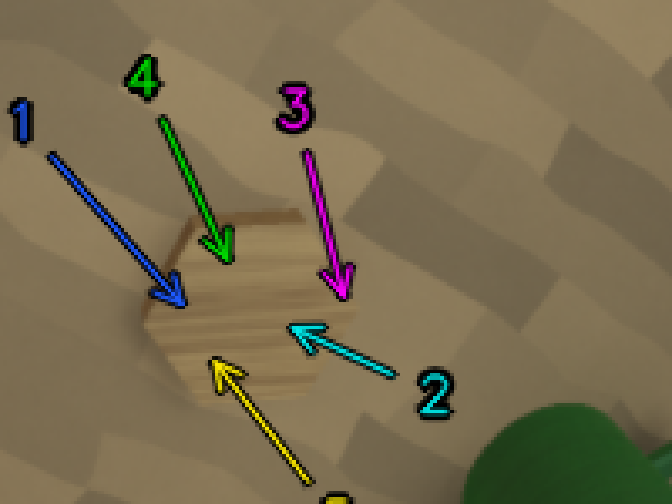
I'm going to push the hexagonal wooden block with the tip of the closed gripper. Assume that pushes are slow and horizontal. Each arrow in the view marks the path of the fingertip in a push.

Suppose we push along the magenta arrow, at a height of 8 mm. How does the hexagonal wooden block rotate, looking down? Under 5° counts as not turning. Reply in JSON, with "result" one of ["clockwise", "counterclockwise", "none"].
{"result": "clockwise"}
